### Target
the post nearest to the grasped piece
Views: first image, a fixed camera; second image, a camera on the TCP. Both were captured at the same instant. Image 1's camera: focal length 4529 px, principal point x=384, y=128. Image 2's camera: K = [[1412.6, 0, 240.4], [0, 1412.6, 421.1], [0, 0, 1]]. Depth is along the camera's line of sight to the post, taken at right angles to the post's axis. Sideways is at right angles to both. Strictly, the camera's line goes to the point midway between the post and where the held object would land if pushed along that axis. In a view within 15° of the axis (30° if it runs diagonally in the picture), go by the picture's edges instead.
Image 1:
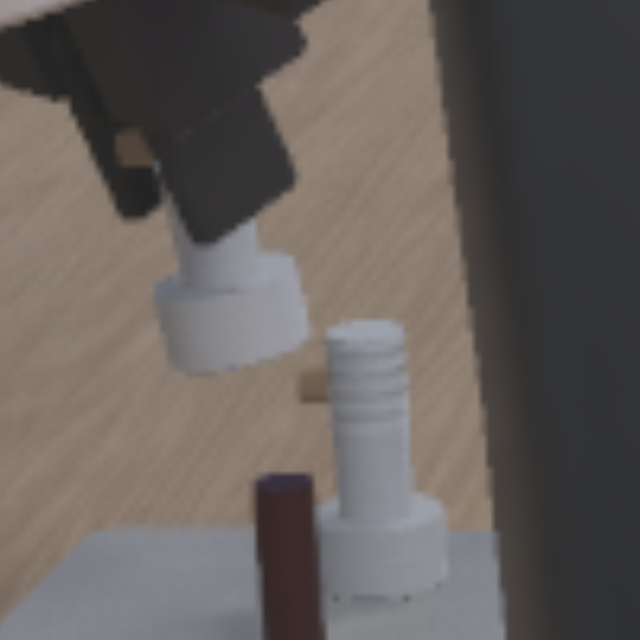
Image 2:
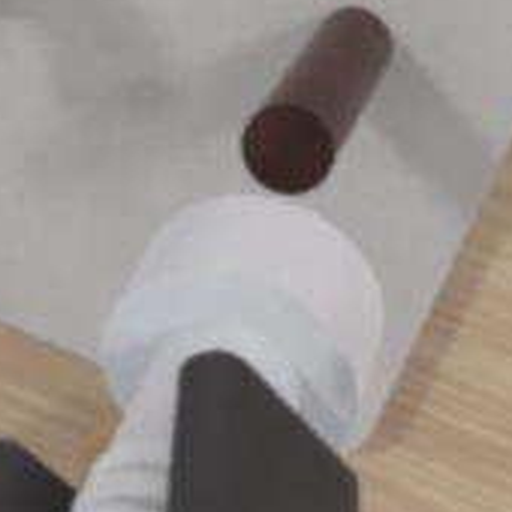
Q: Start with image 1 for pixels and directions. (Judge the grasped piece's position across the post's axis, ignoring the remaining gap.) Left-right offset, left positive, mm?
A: 4 mm

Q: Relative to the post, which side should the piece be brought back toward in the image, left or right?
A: Right

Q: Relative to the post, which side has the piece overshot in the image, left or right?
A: Left

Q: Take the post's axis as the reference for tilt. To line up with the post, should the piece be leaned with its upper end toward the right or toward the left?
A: Its upper end should be leaned toward the right.

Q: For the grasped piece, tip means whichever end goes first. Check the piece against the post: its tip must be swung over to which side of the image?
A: Left

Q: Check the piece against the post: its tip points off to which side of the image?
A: Right

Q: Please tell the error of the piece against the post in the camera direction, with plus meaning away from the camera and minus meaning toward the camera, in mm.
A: -3 mm
